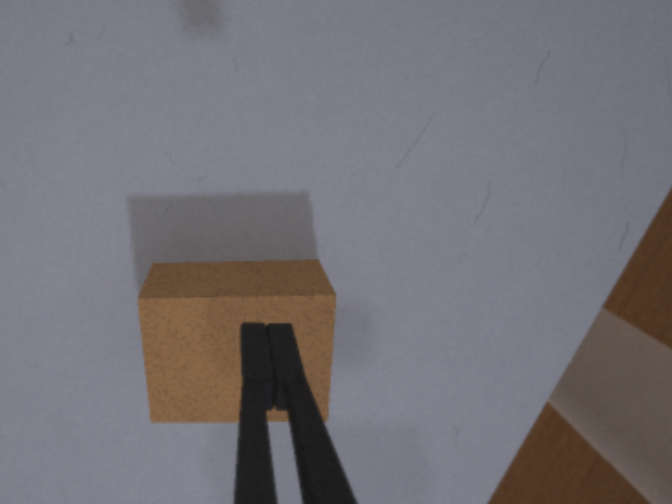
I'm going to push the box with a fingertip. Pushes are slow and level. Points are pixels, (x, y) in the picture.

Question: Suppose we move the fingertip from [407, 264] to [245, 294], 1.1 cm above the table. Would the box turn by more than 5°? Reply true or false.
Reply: true
